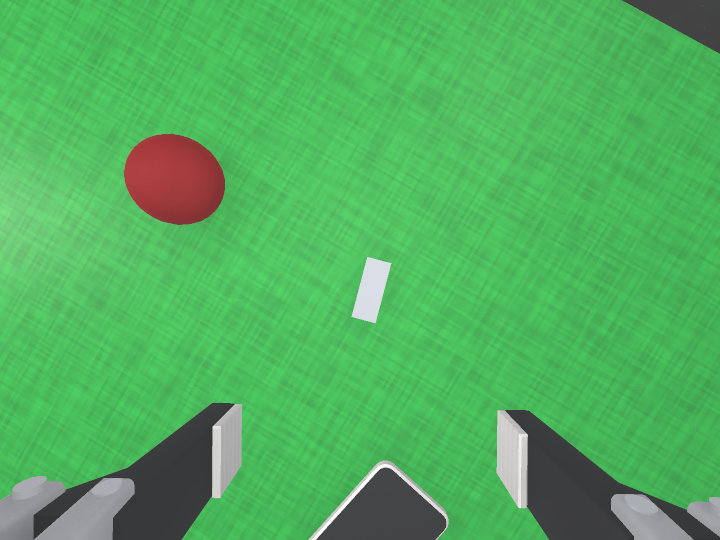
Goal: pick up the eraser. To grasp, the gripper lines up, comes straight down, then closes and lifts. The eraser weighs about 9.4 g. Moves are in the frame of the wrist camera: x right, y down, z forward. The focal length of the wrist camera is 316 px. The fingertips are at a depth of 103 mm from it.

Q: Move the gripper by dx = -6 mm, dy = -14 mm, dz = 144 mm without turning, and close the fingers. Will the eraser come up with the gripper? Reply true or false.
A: false

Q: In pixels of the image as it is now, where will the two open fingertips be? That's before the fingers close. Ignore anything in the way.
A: [302, 321] and [409, 323]

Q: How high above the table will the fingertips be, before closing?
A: 25 mm
